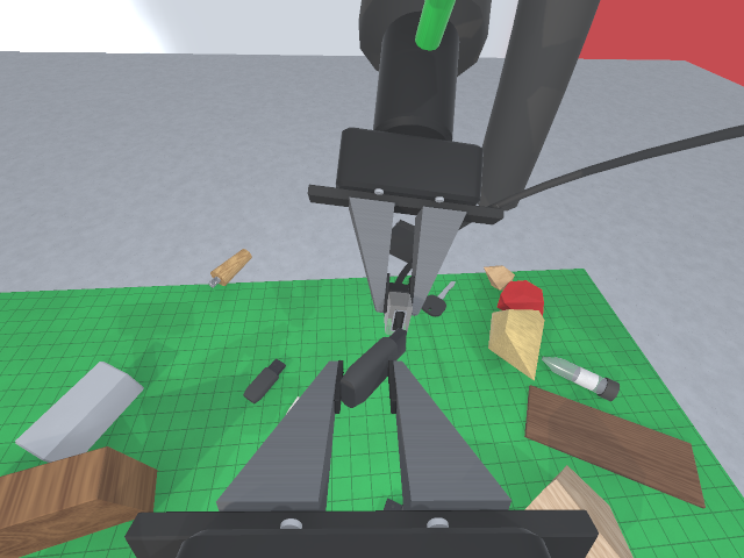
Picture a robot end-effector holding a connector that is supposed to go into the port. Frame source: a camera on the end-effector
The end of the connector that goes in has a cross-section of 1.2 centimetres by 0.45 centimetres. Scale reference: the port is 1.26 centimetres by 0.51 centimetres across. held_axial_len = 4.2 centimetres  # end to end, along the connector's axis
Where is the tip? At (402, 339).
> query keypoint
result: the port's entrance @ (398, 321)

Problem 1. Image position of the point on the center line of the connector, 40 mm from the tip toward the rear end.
(350, 390)

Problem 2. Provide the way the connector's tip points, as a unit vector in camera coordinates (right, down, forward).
[0.56, -0.35, 0.75]

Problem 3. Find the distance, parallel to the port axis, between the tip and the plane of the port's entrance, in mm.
17.2 mm

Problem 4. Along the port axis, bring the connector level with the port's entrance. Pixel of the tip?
(399, 317)

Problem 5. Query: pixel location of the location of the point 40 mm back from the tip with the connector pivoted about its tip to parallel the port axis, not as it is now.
(411, 411)

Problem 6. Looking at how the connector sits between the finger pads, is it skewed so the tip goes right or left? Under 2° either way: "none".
Right

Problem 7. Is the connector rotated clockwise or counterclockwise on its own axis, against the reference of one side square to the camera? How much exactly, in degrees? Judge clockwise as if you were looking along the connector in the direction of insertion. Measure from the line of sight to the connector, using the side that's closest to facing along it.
Counterclockwise, 32°

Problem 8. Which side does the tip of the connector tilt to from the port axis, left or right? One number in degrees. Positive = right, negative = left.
33

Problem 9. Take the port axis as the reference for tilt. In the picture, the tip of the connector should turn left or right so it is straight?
left

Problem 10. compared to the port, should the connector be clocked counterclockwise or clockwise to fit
clockwise

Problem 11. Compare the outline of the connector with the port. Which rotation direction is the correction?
Clockwise

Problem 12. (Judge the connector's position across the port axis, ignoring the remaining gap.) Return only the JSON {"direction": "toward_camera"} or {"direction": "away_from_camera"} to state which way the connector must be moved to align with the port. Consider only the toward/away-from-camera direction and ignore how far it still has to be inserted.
{"direction": "away_from_camera"}

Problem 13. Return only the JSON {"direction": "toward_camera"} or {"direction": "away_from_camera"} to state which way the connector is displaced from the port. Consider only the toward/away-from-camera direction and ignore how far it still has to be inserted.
{"direction": "toward_camera"}

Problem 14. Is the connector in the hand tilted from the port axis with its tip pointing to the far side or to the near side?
Far side

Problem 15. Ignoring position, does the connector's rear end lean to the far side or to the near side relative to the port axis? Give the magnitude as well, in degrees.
Near side, 11°
